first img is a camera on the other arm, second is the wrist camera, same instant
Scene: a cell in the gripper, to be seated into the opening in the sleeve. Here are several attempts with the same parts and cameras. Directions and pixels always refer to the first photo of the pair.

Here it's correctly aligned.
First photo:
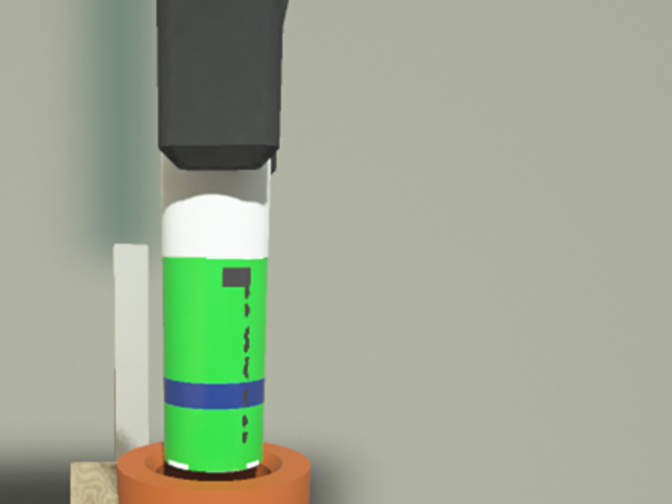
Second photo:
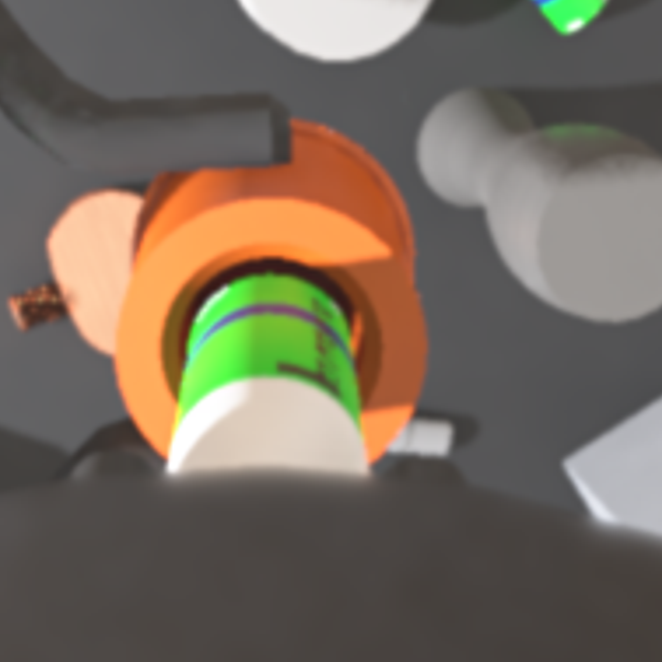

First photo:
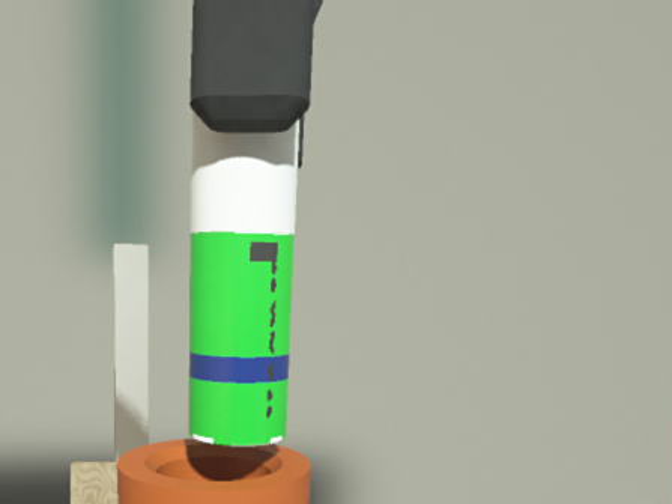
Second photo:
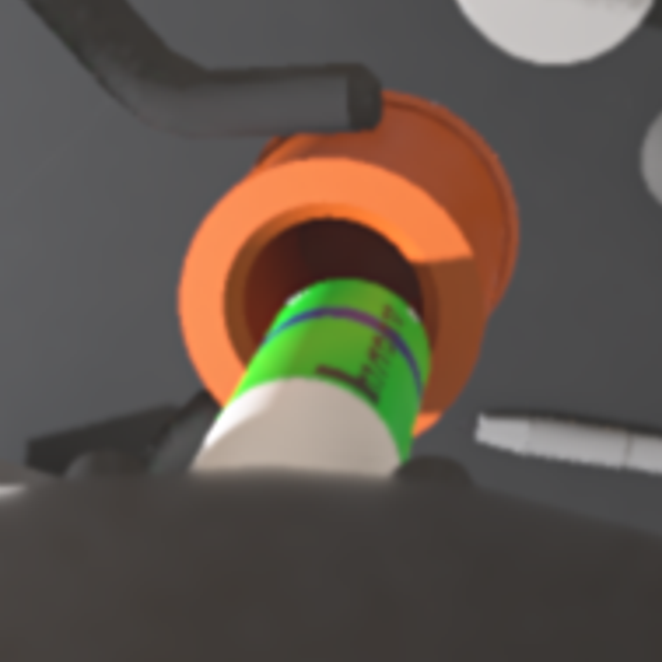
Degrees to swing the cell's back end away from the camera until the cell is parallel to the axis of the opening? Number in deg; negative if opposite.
-1
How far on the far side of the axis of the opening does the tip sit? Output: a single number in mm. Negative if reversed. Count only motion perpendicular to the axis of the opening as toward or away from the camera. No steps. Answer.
2.1
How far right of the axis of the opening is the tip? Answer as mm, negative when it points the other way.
3.4

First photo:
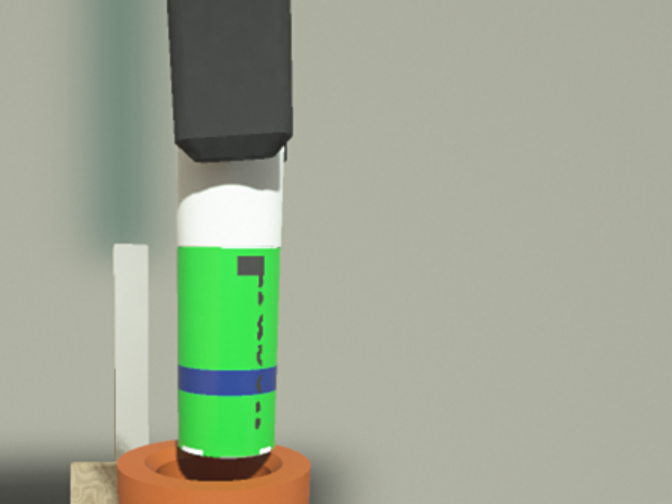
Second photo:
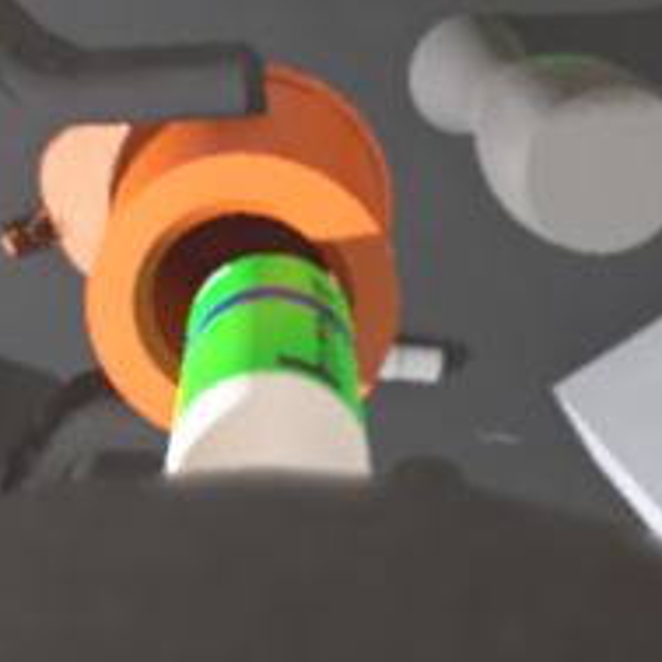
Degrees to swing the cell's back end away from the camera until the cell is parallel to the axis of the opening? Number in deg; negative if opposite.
0
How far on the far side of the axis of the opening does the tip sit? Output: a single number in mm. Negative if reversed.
2.5
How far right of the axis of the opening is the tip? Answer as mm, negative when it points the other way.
1.8

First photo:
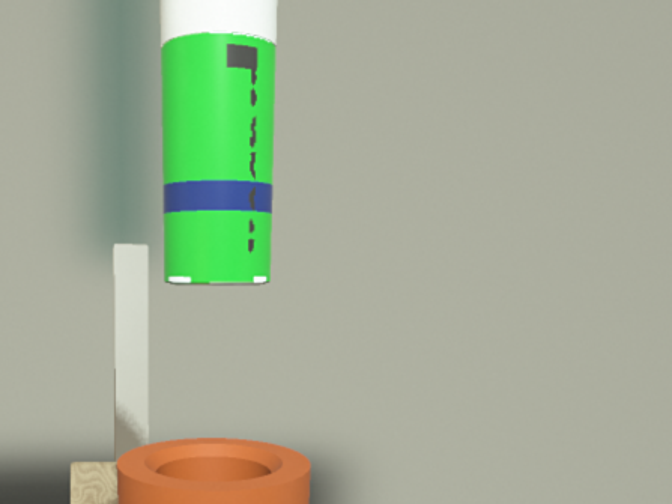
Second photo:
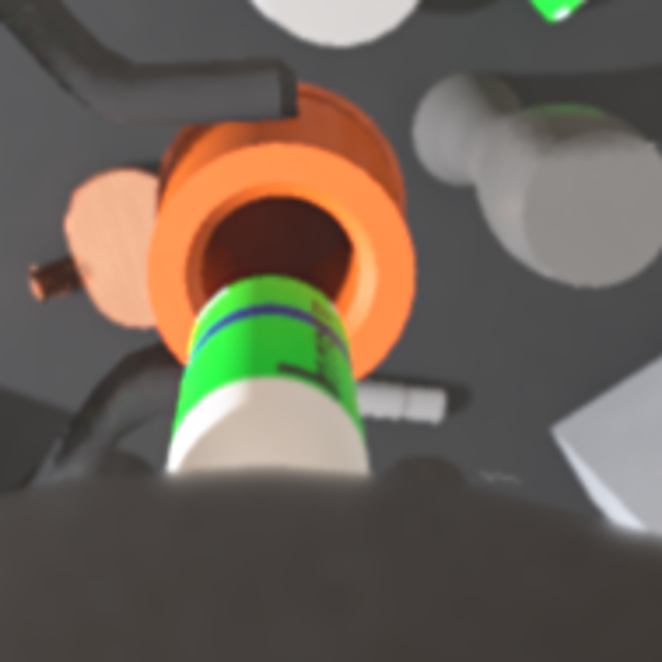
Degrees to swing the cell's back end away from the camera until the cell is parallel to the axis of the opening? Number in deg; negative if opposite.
0
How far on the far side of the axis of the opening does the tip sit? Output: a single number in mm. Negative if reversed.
-0.9
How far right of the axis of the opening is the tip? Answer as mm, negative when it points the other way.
0.3
